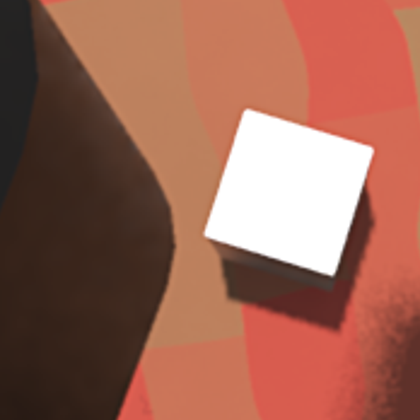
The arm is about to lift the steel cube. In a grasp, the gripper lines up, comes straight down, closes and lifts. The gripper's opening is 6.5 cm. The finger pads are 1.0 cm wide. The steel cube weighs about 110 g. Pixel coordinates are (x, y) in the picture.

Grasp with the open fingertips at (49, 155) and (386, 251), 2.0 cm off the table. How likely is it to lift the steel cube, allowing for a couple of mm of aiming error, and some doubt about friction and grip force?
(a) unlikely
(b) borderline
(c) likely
c
